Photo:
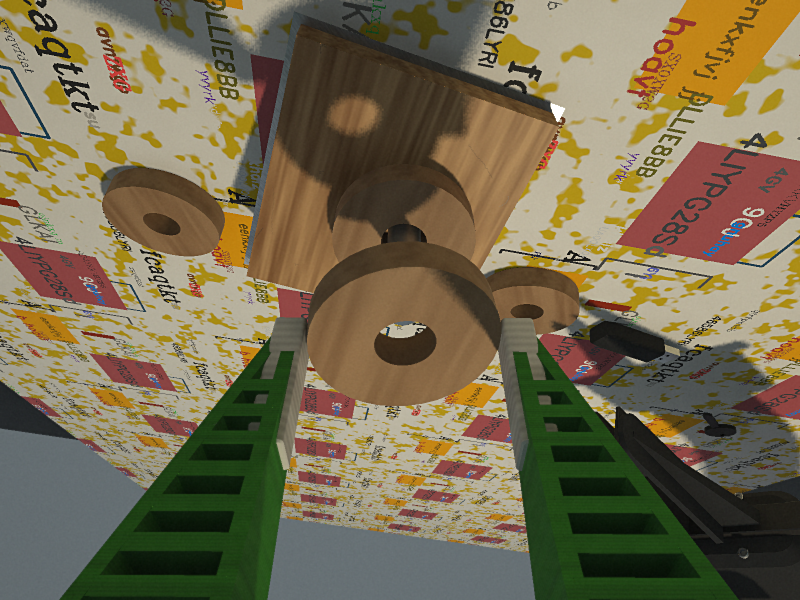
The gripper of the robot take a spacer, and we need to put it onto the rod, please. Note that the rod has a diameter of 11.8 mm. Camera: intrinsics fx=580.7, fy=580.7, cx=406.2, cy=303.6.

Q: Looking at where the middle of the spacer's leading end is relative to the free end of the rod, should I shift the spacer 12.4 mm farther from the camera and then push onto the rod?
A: Not yet. Tilt the spacer's back end 5° left, pivoting on its leading end. Then make that move, and guide it straight on.
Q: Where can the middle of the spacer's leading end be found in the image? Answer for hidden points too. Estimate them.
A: (402, 316)
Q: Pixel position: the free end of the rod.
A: (402, 314)
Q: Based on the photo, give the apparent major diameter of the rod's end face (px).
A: 30 px
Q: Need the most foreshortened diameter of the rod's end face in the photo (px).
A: 22 px
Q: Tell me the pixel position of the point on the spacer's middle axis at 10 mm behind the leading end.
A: (405, 342)
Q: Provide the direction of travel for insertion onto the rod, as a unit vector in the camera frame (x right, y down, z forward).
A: [0.01, -0.67, 0.74]
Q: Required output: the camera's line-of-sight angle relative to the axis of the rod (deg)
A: 43°
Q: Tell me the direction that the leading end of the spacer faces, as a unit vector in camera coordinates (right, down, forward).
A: [-0.09, -0.66, 0.75]
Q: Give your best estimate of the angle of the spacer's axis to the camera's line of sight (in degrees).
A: 43°
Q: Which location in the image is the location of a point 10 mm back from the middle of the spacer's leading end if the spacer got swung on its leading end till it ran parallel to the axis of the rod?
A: (401, 343)
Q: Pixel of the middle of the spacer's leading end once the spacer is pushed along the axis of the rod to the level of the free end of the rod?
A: (402, 283)
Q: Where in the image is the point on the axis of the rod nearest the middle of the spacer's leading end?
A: (402, 347)
